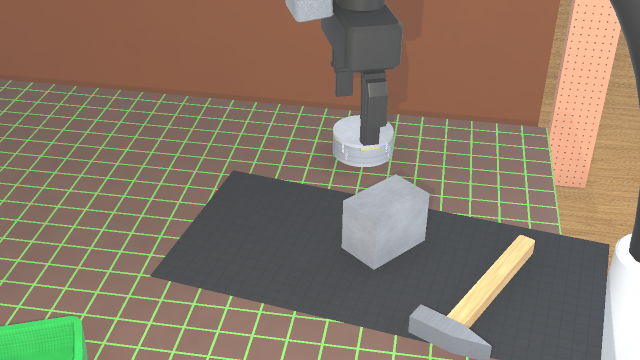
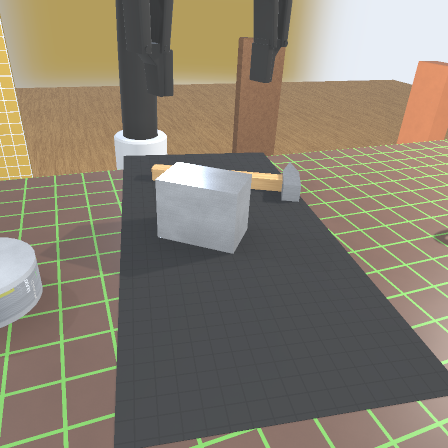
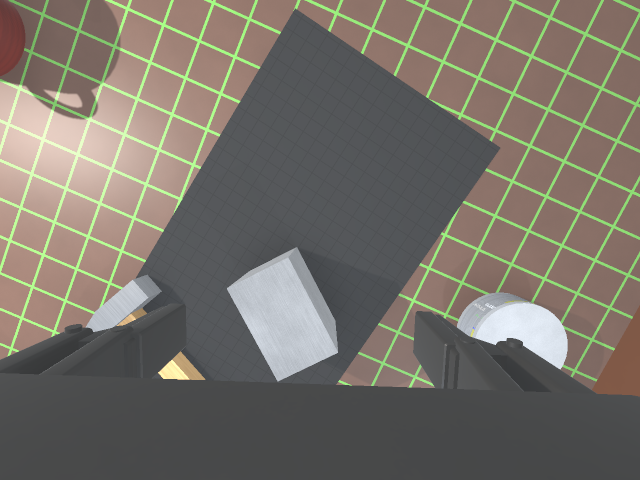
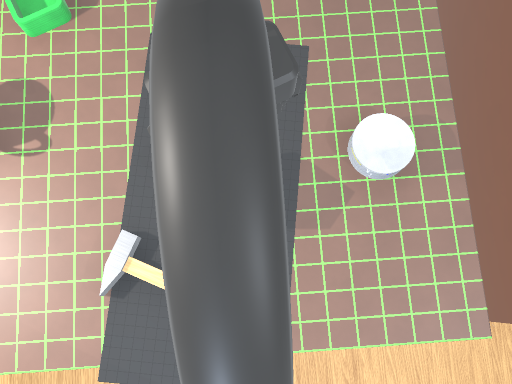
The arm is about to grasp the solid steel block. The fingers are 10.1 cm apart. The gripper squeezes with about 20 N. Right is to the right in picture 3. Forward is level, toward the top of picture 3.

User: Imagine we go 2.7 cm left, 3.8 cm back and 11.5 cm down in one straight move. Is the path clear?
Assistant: Yes
